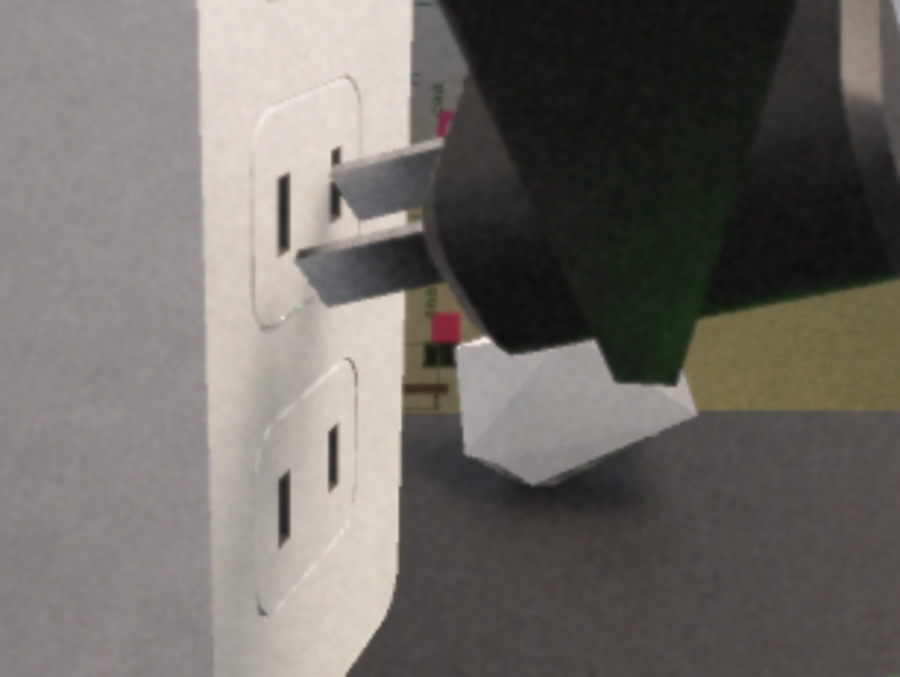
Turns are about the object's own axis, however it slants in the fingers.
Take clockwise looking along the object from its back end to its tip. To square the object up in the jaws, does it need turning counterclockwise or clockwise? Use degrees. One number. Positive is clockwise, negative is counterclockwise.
-18
